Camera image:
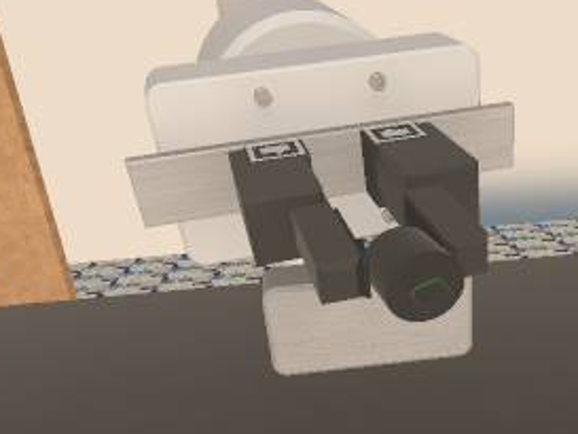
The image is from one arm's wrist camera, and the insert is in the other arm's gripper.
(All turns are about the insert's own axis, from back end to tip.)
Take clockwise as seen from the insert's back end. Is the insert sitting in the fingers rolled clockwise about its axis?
yes
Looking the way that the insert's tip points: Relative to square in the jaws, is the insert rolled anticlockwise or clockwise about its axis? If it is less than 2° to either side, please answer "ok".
clockwise
